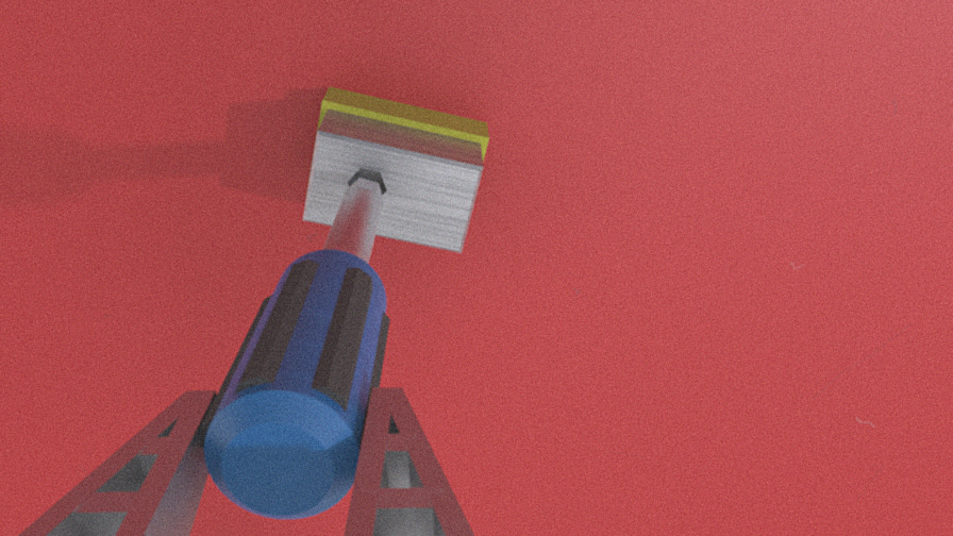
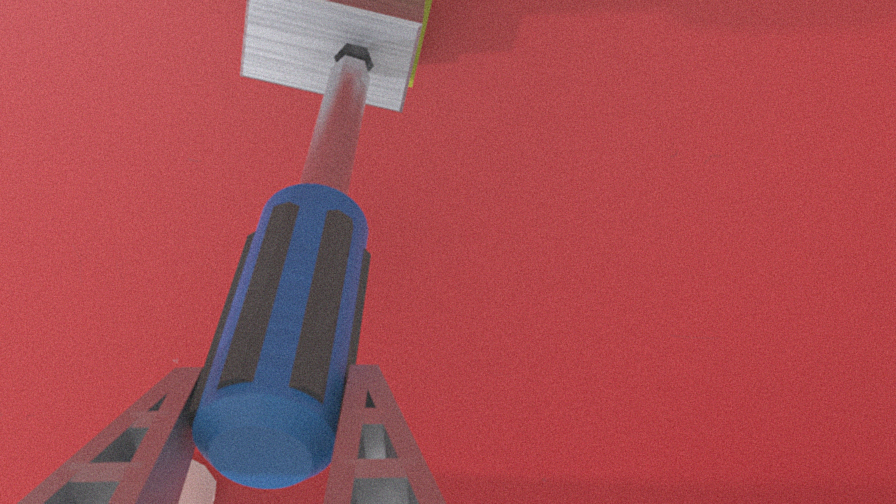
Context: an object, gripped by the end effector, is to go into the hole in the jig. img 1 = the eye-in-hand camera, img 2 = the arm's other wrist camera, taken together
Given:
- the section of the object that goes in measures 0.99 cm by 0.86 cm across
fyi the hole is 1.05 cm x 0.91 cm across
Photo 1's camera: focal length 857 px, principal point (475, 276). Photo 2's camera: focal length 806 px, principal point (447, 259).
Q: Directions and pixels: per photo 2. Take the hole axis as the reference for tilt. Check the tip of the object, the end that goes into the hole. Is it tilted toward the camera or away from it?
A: Toward the camera

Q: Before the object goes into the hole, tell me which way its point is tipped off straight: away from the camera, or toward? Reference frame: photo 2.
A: Toward

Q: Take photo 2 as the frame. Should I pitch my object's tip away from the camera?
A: Yes.

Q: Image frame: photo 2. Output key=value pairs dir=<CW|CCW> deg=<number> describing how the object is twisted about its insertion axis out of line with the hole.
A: dir=CW deg=5
